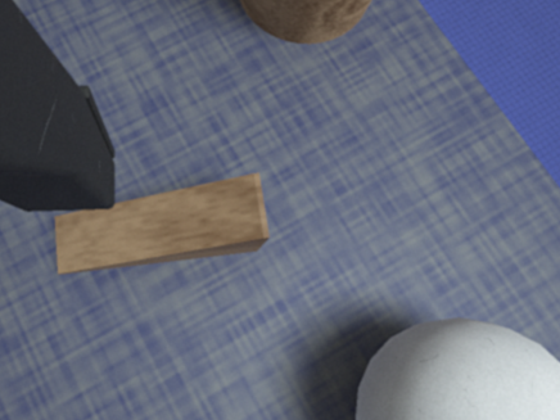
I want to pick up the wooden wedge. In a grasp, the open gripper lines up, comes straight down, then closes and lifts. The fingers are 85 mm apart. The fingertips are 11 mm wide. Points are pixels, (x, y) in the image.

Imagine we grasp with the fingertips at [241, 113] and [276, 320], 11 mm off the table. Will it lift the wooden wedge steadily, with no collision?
Yes
